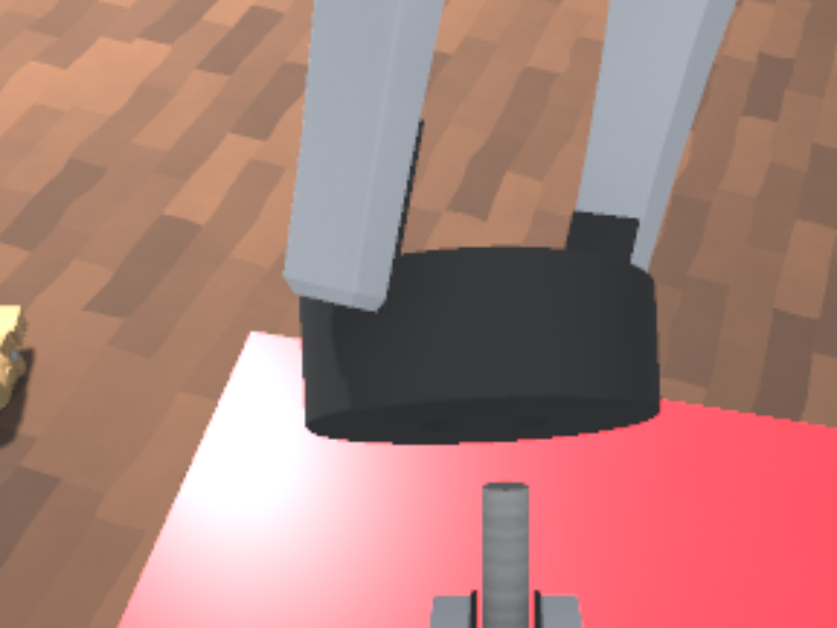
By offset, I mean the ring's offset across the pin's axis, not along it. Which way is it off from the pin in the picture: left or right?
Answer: Left
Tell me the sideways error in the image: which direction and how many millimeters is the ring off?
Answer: Left, 3.1 mm
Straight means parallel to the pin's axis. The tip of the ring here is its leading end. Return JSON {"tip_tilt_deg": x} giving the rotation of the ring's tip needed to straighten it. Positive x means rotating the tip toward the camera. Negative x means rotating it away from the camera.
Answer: {"tip_tilt_deg": -14}
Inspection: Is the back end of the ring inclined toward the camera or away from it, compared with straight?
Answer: The back end is inclined 14° away from the camera.
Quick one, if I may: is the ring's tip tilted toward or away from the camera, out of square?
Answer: Toward
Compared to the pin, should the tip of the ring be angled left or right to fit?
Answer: Left.
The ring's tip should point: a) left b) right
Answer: a
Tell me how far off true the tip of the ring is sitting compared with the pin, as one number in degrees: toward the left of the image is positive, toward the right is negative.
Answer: -3°
